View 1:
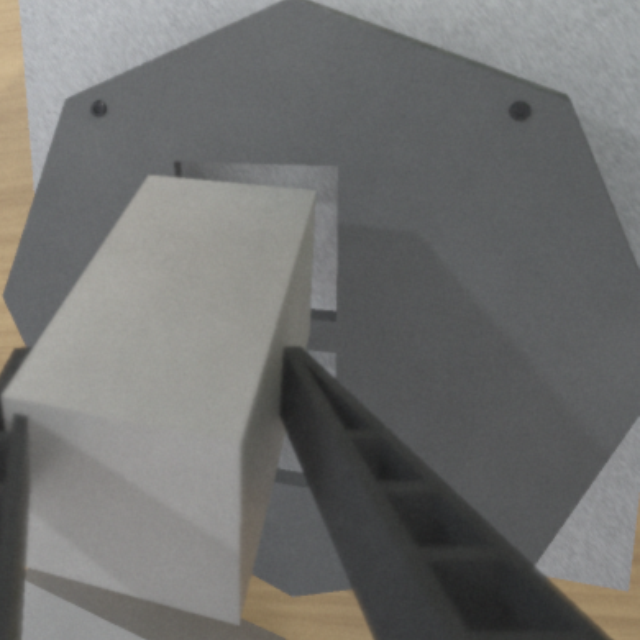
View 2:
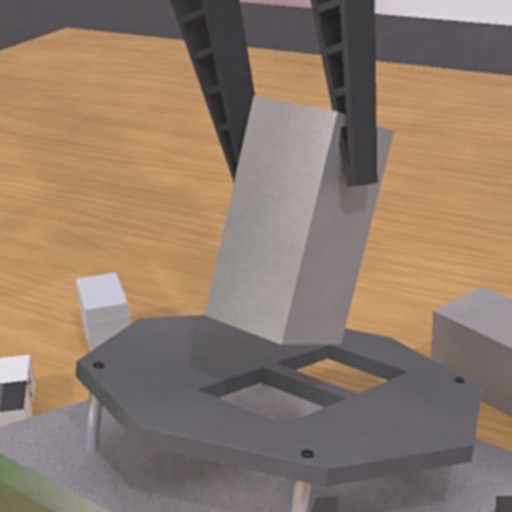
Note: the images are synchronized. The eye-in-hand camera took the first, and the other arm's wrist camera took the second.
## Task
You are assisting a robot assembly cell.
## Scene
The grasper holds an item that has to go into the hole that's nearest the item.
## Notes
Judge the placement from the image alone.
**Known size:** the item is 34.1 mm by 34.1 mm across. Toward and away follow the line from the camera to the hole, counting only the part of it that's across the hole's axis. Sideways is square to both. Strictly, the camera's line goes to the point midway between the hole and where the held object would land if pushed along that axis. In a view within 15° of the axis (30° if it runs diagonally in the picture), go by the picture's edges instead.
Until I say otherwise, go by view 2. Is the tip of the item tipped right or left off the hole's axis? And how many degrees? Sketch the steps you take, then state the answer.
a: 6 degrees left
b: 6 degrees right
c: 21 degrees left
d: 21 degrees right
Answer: Tip at x=273, y=329
50 mm back along its center line: x=307, y=186
If it were straight, that would be at x=292, y=185
The difference has a component of 15.3 px right
At about 3.03 px/mm, that's 15.3 / 3.03 = 5.0 mm
Its tail end leans asin(5.0 / 50) = 6° that way, so its tip points left
Final answer: a
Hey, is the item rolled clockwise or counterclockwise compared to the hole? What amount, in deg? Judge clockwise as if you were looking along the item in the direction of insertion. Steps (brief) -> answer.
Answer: Across its tip, its midline runs from x=236, y=316 to x=312, y=344
Matched to the hole, that would run from x=234, y=316 to x=314, y=344
So it's rolled about 3° clockwise
Final answer: Clockwise, 3 degrees
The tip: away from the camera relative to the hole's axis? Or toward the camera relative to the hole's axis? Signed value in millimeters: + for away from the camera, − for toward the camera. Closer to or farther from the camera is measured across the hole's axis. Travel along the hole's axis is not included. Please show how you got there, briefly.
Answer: View 2: tip at x=273, y=329, hole at x=272, y=394
View 1: tip at x=229, y=254, hole at x=254, y=240
Let g be the gap along the axis, d the offset away from view 2's camera, and s the offset to the right in view 2
s ≈ -2.8 mm
In view 2 it looks 21.6 mm out along the axis: 0.93 g + 0.36 d = 21.6
In view 1 it looks -2.9 mm across the axis (right is positive): 0.89 d - 0.46 s = -2.9
Solving: g = 25.0 mm, d = -4.7 mm
Final answer: -4.7
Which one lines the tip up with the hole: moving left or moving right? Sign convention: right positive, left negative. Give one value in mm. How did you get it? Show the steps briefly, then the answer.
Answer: Tip at x=273, y=329, hole at x=272, y=394
Gap along the axis ≈ 25.1 mm
Pushed straight in, it lands at x=264, y=397
Its miss has a component of 7.8 px left
Scale that way ≈ 2.85 px/mm
Offset = 7.8 / 2.85 = 2.7 mm
Final answer: 2.7
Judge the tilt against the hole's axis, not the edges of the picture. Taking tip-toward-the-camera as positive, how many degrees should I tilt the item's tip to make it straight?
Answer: -8 degrees
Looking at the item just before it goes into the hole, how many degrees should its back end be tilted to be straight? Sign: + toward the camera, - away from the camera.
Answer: +8°
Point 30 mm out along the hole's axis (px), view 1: x=226, y=287
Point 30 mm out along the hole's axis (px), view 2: x=283, y=313
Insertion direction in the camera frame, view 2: [-0.13, 0.95, 0.29]
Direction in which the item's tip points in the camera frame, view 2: [-0.23, 0.96, 0.14]
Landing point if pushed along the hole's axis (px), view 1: x=252, y=218
